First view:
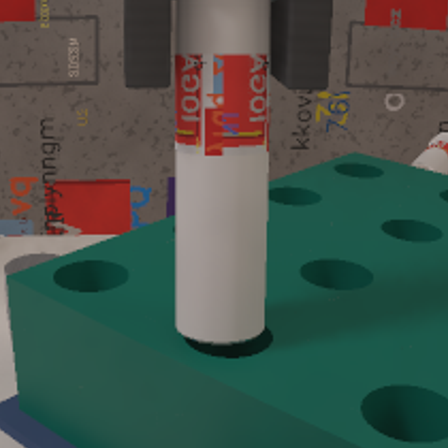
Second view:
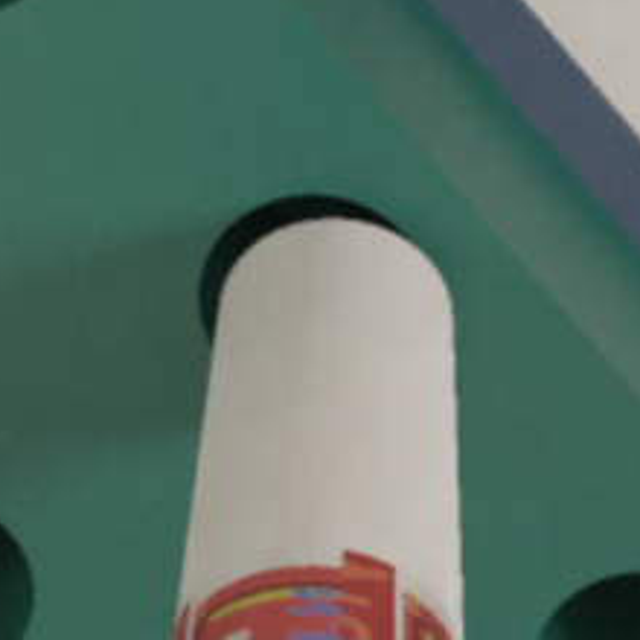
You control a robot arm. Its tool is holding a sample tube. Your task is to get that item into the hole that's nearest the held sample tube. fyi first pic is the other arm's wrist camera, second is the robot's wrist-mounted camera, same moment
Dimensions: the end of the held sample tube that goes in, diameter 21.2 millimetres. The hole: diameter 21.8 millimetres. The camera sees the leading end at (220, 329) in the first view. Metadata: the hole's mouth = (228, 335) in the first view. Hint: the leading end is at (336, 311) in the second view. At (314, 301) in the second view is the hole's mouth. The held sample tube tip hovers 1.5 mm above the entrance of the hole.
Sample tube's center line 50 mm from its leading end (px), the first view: (222, 121)
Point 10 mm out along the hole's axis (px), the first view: (230, 298)
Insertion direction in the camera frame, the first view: [-0.02, 0.92, 0.39]
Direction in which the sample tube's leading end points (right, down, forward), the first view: [0.00, 0.97, 0.26]
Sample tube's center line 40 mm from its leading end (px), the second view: (319, 625)
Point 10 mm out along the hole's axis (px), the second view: (310, 353)
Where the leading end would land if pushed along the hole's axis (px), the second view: (336, 304)
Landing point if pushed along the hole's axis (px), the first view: (219, 335)
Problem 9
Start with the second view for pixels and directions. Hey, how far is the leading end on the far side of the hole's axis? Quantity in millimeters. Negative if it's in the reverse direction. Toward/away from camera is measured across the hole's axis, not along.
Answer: 0.1
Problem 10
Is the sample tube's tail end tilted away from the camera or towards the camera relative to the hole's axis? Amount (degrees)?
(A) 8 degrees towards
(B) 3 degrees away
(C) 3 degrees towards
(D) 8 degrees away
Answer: D
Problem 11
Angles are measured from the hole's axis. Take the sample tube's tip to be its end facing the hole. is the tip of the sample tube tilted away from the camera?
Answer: no
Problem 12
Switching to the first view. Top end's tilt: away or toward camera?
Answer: away
